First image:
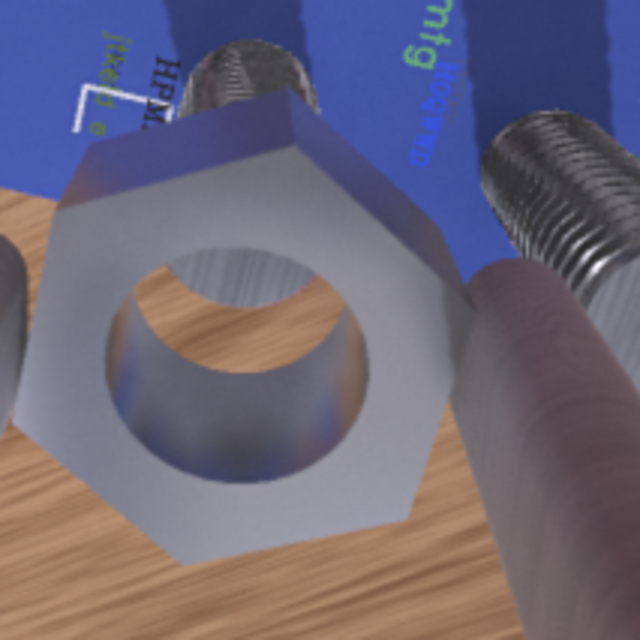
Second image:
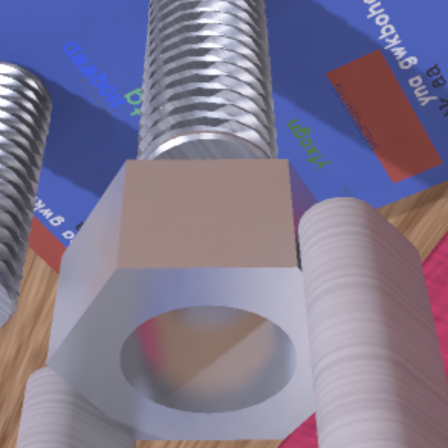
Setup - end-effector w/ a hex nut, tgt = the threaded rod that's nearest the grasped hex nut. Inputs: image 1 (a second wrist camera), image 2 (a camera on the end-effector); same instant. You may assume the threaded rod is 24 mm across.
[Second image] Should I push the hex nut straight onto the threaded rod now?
Yes. It's lined up and straight, so slide it straight on.
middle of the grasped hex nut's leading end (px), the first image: (239, 275)
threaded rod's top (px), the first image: (243, 226)
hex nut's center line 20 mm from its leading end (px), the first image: (235, 367)
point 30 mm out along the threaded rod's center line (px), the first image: (237, 344)
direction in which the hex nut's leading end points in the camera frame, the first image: [0.09, -0.26, 0.96]
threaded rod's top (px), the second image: (207, 190)
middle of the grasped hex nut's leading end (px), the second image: (208, 253)
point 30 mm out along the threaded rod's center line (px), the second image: (208, 336)
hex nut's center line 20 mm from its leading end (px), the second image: (208, 360)
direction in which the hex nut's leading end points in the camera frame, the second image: [0.00, -0.70, 0.72]
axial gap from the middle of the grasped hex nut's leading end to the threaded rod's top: 14 mm
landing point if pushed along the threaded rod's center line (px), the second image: (208, 189)
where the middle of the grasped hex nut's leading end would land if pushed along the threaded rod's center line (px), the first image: (242, 226)
